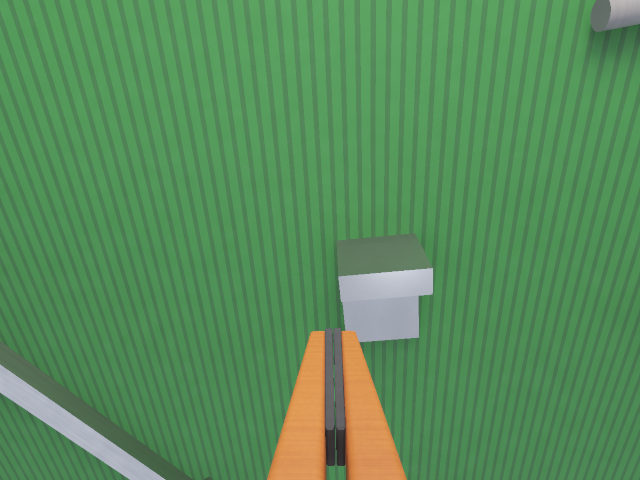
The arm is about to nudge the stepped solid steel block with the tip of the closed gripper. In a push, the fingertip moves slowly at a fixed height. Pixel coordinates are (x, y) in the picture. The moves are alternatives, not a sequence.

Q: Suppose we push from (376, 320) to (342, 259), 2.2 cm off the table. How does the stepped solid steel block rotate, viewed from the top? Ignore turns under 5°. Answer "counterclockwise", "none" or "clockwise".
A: clockwise

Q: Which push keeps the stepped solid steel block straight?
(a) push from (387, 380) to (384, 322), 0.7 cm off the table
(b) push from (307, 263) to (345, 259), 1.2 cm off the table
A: (a)

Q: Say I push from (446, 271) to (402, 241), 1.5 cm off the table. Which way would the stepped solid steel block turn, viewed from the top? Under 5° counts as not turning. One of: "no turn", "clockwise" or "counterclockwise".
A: counterclockwise

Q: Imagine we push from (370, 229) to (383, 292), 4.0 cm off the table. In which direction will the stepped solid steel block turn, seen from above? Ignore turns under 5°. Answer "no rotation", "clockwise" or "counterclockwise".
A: no rotation

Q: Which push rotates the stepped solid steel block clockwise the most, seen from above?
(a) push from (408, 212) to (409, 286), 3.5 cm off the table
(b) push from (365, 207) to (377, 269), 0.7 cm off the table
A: (a)

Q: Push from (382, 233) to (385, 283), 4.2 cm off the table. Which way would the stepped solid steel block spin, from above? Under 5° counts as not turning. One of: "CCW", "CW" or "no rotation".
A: no rotation

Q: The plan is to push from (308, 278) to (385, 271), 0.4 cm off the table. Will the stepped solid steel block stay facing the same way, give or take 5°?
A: Yes.

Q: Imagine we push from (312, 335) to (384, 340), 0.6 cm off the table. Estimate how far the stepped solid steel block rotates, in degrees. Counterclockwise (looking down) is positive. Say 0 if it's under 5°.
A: 29

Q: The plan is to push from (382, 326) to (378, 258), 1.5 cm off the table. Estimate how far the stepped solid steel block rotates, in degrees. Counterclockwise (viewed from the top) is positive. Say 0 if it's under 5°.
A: 0

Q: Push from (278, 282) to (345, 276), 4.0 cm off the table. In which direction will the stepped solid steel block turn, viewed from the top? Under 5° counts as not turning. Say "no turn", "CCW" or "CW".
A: CW

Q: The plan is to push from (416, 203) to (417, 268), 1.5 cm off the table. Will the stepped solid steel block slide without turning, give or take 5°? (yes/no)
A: no
